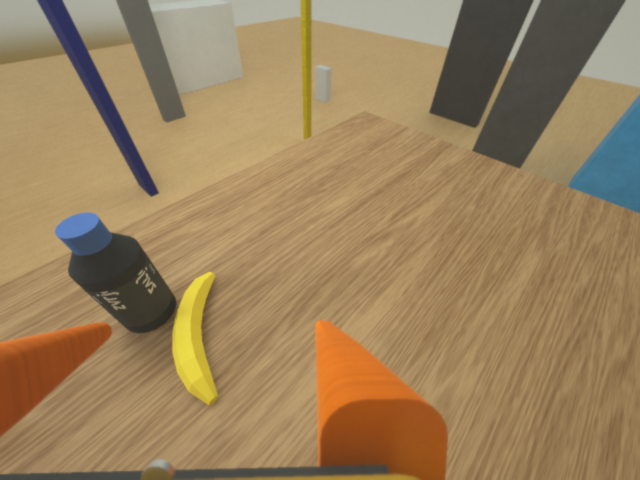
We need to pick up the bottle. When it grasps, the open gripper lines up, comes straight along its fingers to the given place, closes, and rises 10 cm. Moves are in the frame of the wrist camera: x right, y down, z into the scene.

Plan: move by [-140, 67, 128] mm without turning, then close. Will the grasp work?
No
